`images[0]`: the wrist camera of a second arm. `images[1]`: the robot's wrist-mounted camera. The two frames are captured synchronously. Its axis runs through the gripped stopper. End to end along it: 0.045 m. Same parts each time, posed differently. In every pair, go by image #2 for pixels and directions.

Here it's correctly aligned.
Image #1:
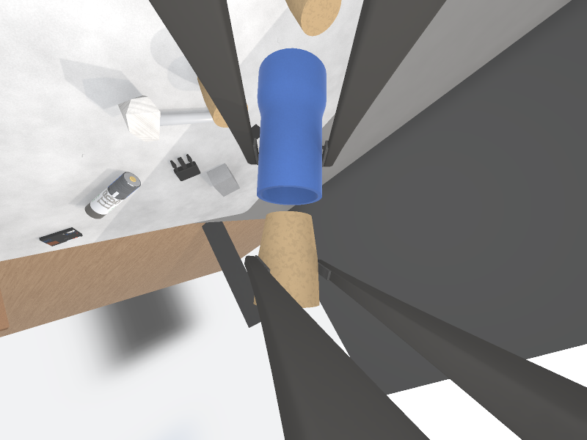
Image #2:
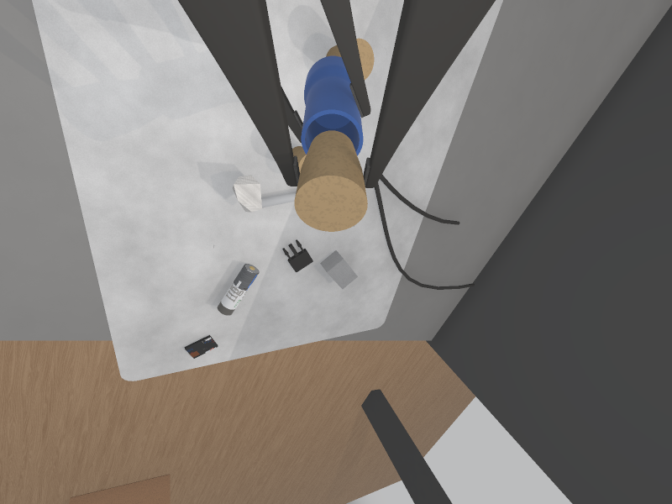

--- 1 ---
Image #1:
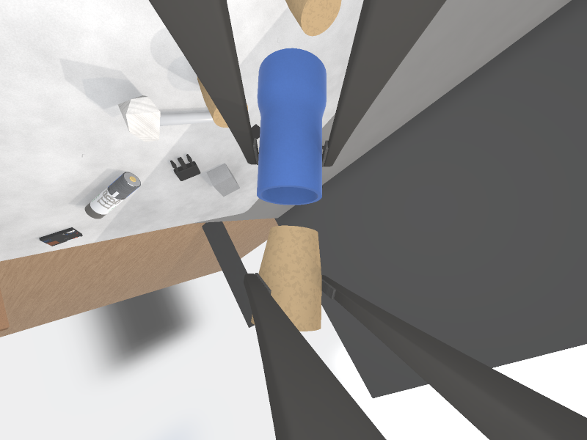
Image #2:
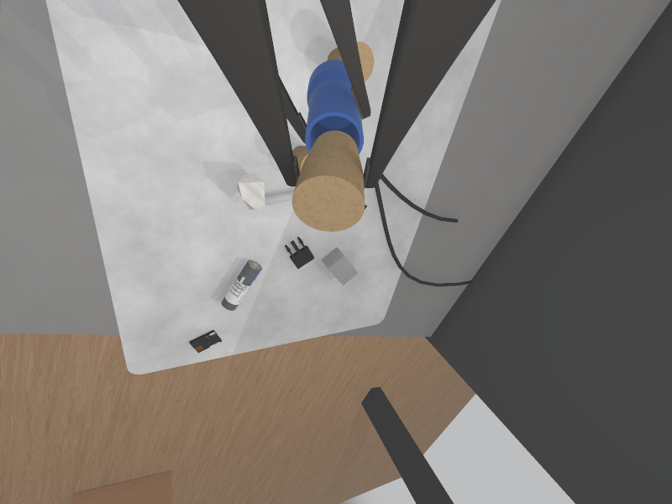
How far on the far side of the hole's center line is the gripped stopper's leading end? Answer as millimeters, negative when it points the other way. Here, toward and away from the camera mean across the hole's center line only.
-5.3
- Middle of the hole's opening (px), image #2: (334, 141)
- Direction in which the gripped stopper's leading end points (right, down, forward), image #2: [0.07, -0.77, 0.64]
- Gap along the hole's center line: 20.1 mm

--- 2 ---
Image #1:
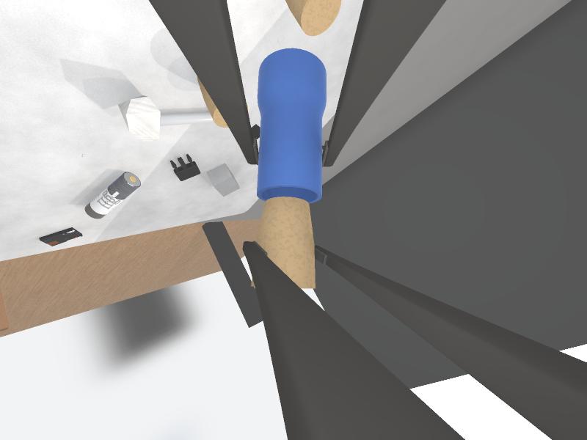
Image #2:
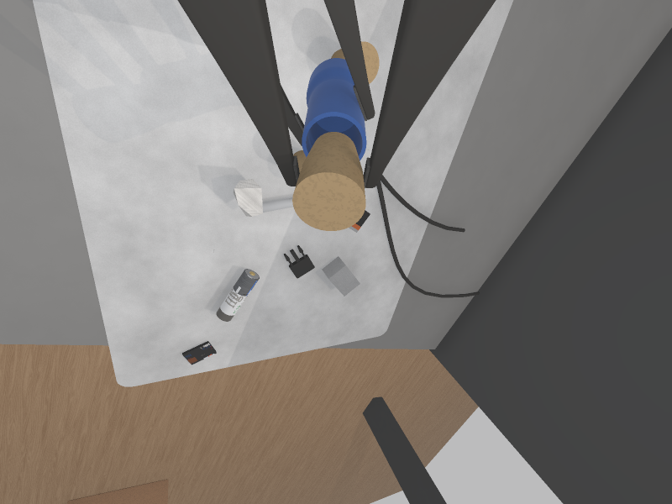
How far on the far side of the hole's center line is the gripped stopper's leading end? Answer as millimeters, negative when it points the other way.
3.3
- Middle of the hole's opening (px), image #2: (334, 144)
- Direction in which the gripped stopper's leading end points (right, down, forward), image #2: [0.05, -0.74, 0.67]
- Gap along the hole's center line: 3.5 mm

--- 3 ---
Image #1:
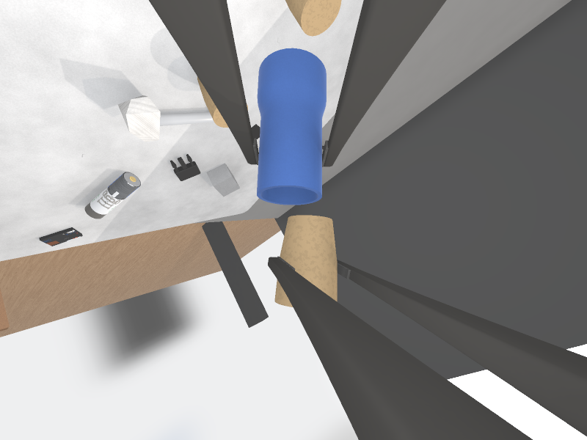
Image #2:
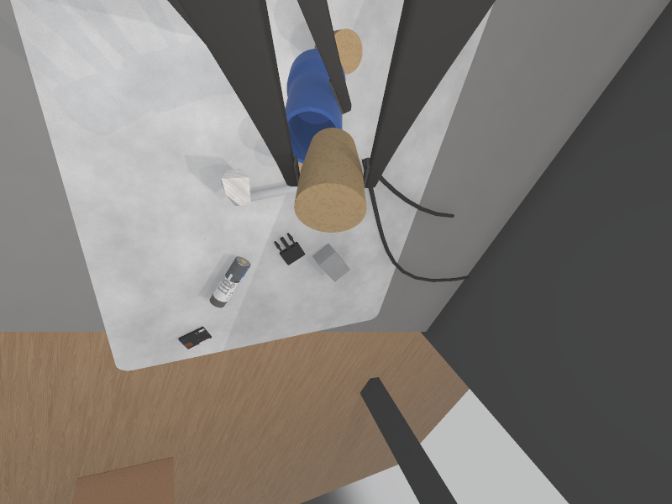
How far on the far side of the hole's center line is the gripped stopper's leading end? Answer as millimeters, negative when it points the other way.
-2.5
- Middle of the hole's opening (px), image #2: (311, 138)
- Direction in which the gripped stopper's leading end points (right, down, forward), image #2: [0.02, -0.83, 0.56]
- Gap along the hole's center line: 11.6 mm

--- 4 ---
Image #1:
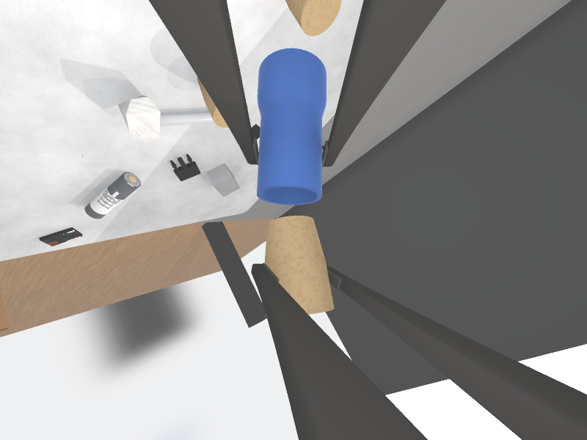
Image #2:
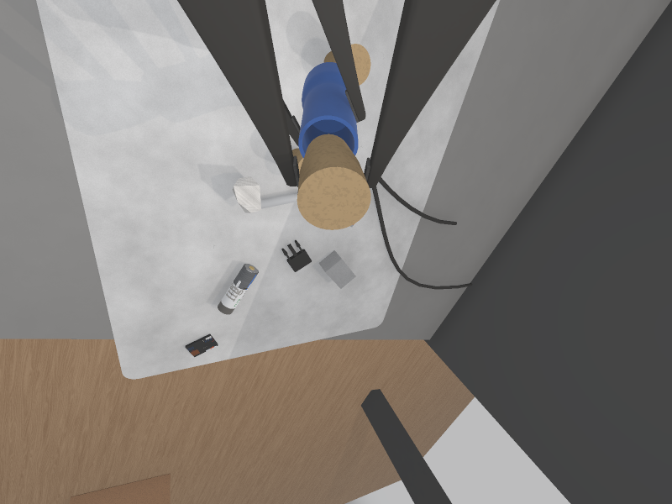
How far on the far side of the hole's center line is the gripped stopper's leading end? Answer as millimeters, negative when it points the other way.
-2.1
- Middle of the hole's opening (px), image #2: (328, 145)
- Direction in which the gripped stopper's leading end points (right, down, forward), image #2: [-0.08, -0.69, 0.72]
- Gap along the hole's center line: 15.1 mm

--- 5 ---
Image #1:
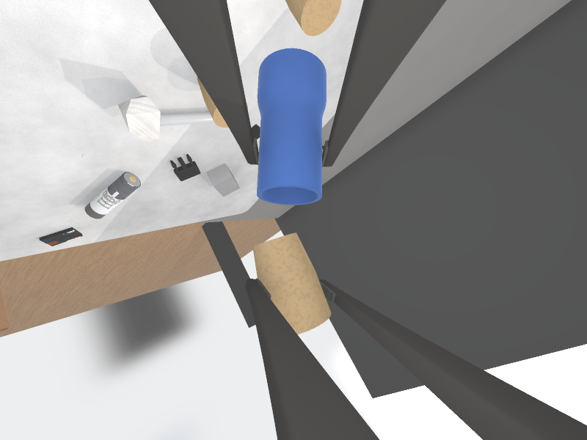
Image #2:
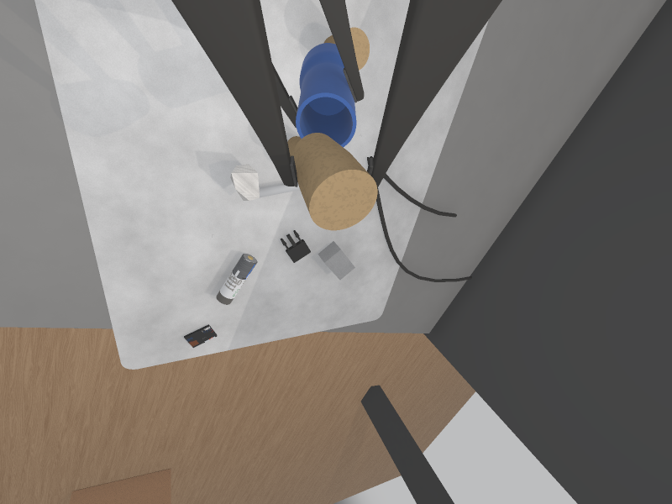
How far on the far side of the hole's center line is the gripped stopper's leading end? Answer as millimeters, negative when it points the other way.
5.5
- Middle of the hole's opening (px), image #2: (326, 124)
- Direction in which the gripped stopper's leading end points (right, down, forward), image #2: [-0.34, -0.69, 0.63]
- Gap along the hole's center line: 24.0 mm
